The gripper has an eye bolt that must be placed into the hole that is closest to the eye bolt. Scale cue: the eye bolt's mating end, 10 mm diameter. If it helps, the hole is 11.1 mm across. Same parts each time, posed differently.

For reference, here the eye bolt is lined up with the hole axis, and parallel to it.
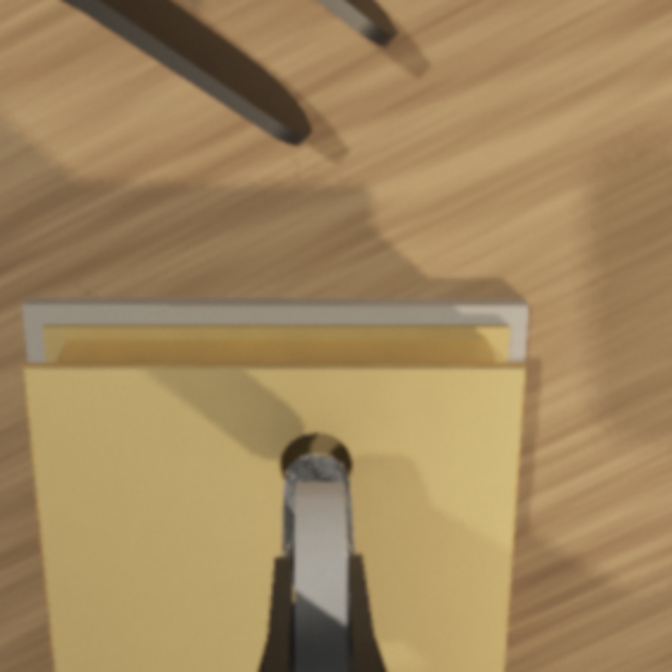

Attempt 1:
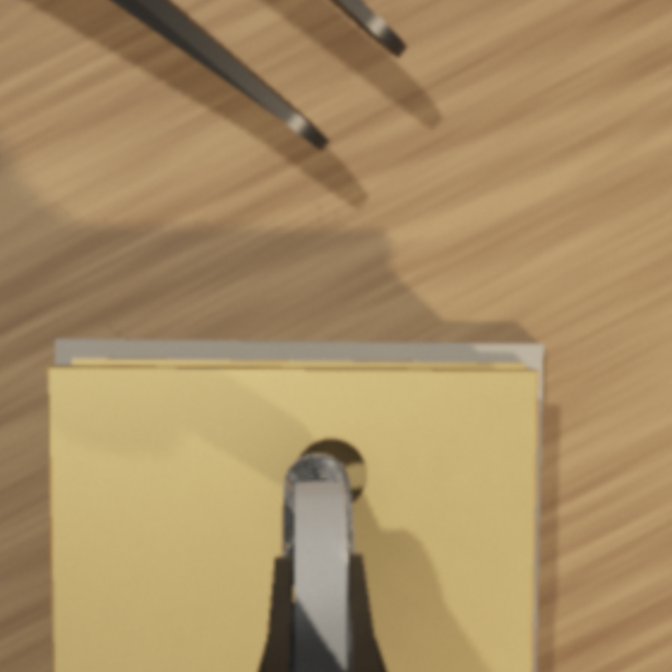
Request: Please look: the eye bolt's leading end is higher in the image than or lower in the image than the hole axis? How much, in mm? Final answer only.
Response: Lower, 1 mm

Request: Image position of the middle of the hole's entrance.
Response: [330, 474]

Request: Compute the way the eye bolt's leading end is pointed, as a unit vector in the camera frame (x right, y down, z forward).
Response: [-0.09, -0.42, 0.90]

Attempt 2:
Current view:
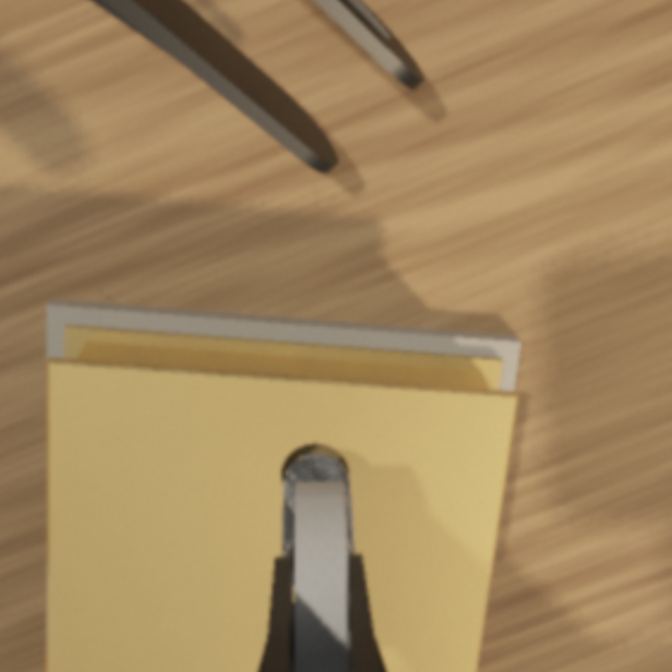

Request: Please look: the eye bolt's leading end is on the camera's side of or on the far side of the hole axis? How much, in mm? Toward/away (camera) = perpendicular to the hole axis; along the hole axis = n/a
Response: Camera's side, 6 mm

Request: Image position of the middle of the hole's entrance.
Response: [314, 474]

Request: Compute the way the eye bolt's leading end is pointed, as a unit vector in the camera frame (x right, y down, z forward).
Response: [-0.09, -0.42, 0.90]

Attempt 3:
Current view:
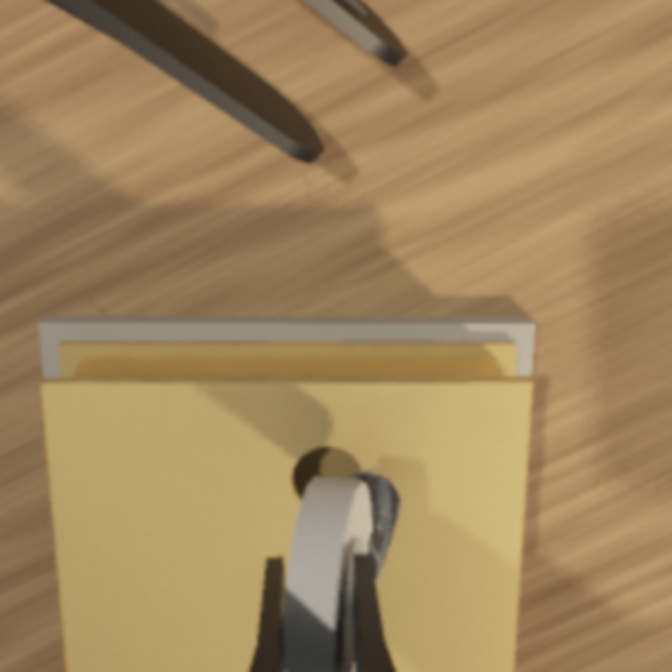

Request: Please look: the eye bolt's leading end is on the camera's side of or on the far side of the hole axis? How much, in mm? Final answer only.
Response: 0 mm

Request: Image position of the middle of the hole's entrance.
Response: [327, 479]

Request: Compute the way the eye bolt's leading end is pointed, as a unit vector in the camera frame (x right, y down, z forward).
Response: [0.10, -0.32, 0.94]
